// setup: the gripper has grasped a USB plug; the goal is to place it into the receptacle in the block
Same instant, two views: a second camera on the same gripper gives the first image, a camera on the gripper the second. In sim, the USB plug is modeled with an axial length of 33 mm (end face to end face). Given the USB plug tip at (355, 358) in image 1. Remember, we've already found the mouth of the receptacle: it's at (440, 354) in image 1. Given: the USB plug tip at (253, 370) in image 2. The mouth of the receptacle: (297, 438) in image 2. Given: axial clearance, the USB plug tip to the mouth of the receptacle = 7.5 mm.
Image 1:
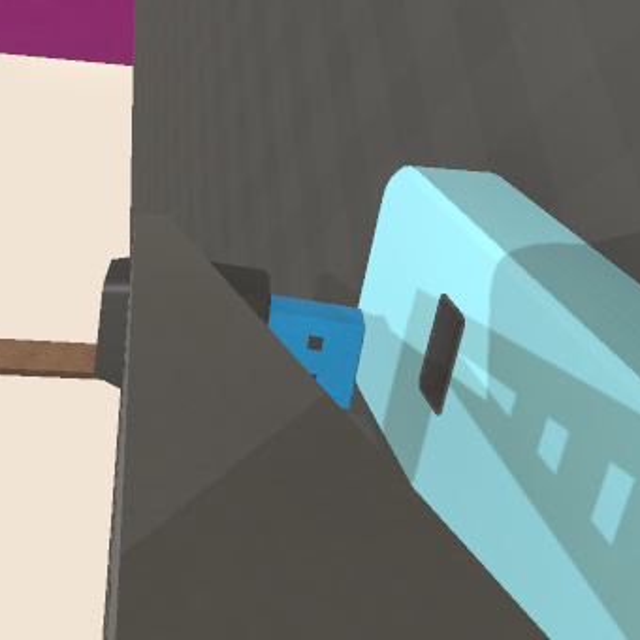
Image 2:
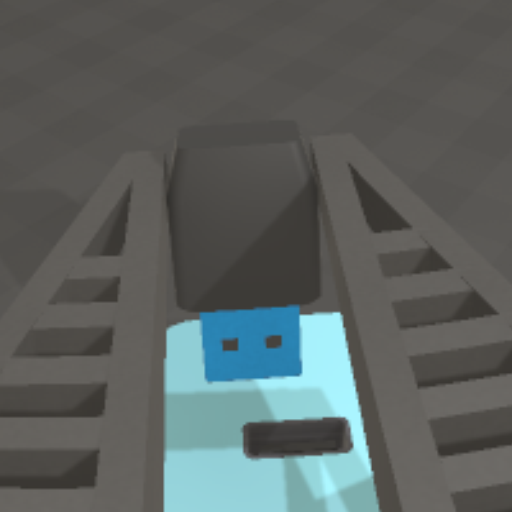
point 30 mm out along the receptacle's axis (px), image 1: (195, 340)
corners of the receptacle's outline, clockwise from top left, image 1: (443, 296), (463, 320), (438, 412), (420, 385)
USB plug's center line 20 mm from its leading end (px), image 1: (199, 332)
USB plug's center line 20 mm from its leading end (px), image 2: (244, 233)
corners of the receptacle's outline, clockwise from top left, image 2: (246, 426), (344, 419), (349, 449), (248, 455)
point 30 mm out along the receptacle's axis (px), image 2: (301, 268)
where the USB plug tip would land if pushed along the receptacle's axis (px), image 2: (253, 407)
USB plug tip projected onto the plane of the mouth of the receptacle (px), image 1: (411, 361)

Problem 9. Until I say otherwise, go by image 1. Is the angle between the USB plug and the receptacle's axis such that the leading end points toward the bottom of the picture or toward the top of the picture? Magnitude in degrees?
6 degrees down

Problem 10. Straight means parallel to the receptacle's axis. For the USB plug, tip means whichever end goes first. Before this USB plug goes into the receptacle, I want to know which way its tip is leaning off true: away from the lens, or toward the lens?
Toward the lens

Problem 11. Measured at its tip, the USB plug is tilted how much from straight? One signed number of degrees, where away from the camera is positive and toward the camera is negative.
-12°

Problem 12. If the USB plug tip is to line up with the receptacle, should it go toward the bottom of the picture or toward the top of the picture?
up

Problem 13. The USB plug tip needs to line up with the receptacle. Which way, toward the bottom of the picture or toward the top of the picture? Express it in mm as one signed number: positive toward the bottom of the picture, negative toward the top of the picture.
-1

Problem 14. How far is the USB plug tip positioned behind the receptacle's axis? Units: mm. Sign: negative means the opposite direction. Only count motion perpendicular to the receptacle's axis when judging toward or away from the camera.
8

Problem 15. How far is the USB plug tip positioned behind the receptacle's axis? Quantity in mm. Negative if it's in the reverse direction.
8

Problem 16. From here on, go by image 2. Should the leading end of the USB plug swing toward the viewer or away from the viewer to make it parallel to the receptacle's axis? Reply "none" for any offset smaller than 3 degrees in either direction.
away

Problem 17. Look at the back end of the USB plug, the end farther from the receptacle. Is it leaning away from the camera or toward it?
Away
